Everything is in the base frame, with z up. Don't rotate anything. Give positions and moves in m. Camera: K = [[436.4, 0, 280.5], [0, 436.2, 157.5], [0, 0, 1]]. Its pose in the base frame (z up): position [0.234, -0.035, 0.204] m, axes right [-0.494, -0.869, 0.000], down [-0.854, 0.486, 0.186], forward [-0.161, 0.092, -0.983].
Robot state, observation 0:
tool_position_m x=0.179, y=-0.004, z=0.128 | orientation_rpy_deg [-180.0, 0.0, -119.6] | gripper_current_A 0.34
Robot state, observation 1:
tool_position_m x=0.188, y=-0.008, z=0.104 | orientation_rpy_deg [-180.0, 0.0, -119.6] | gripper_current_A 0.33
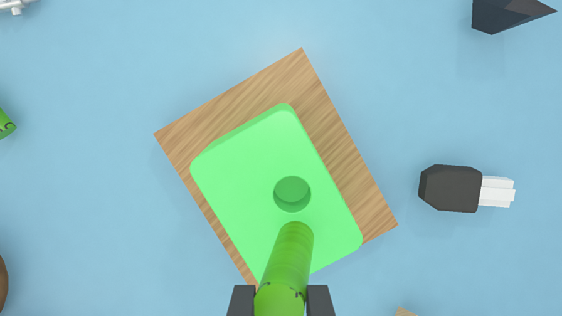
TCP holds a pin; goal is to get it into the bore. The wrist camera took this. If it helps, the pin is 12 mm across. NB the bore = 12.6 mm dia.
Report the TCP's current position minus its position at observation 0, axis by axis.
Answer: x=0.009, y=-0.004, z=-0.024
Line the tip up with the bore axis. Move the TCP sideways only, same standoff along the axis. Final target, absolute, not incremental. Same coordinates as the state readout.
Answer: x=0.200, y=-0.014, z=0.104
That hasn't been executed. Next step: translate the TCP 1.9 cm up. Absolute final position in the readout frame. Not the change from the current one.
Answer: x=0.188, y=-0.008, z=0.123
